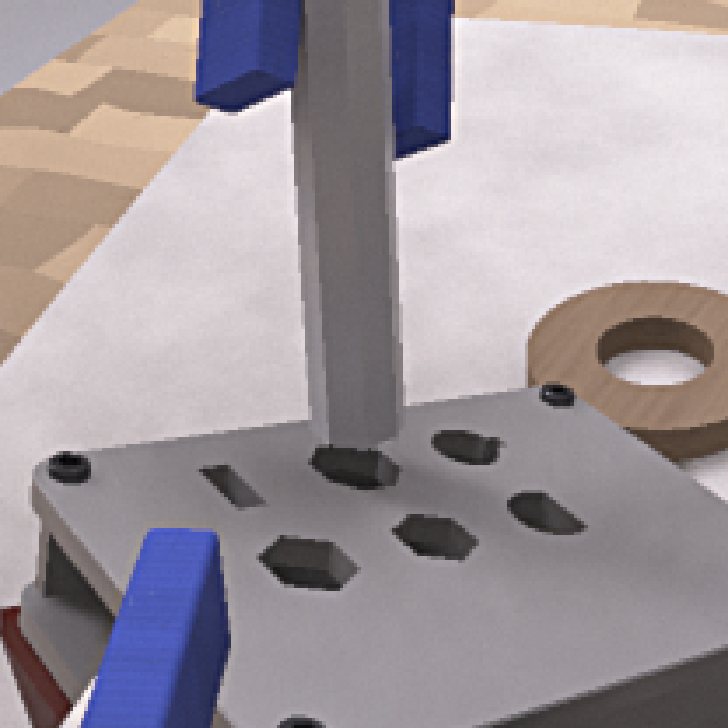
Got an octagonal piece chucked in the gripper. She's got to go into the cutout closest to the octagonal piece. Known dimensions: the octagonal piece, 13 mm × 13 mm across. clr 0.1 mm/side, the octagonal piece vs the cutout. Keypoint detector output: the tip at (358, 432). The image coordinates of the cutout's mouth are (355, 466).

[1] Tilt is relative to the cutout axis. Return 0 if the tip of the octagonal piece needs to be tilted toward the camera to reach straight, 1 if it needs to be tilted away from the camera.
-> 1
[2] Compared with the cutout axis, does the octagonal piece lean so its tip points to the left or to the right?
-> Right
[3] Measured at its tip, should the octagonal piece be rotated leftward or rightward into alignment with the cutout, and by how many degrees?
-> Leftward, 13.8°
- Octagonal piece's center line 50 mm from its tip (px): (341, 96)
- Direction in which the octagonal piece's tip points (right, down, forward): [0.02, 0.93, 0.37]
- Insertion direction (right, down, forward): [-0.22, 0.89, 0.40]
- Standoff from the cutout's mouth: 6 mm
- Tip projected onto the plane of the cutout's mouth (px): (351, 467)
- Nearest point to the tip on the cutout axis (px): (362, 431)
